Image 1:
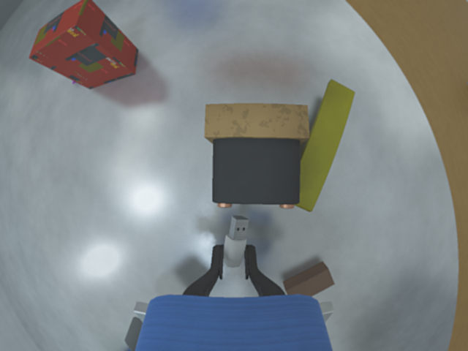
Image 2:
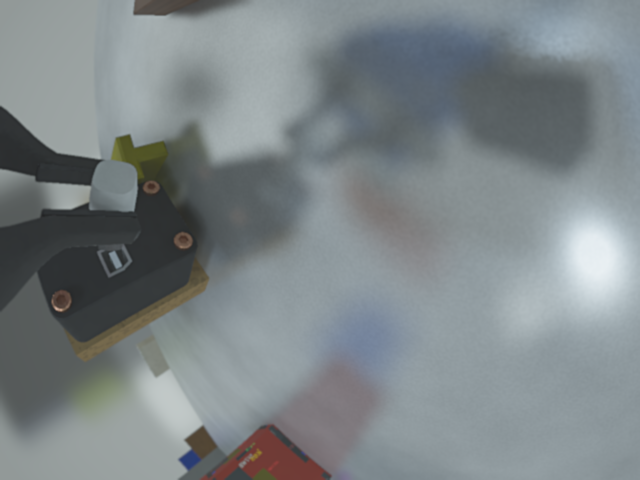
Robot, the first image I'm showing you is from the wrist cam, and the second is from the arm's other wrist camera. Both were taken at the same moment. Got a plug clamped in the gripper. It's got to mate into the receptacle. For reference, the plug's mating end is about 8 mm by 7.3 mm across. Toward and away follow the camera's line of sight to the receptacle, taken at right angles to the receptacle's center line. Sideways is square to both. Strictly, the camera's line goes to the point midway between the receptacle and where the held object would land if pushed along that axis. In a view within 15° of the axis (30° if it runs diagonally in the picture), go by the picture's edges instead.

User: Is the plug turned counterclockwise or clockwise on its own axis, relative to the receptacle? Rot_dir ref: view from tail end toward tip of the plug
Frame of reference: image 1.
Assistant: Clockwise
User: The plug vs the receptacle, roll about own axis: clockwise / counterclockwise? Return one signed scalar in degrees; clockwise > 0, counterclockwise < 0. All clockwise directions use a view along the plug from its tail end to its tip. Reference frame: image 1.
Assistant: +32
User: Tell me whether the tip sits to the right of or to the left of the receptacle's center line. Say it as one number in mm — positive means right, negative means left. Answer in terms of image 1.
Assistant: 0.0
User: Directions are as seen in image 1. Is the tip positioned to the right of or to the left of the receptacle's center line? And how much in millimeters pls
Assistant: 0.0 mm
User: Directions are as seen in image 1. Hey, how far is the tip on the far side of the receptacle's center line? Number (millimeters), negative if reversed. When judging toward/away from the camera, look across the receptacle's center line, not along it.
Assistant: +0.1
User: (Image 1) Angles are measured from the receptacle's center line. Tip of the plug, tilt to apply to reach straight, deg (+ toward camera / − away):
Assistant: -3°
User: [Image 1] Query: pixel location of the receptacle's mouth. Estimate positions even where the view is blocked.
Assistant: (239, 197)
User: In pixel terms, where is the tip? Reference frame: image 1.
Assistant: (239, 217)
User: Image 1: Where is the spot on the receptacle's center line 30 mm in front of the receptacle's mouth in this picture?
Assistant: (238, 248)
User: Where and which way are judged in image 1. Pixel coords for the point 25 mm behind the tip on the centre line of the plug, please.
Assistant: (232, 257)
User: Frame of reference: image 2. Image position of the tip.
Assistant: (111, 239)
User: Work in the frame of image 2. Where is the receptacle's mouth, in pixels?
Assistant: (115, 258)
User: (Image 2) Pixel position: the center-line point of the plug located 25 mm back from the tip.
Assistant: (113, 188)
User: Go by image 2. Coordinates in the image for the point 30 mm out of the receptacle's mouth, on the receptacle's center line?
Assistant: (105, 197)
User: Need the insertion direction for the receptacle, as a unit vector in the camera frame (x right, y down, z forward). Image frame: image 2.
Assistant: [-0.49, 0.55, 0.68]
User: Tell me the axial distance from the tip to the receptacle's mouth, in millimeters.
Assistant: 11.3 mm
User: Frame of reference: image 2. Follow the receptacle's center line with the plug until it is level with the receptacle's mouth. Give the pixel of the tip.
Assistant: (115, 258)
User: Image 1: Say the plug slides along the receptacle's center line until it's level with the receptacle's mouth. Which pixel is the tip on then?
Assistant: (239, 197)
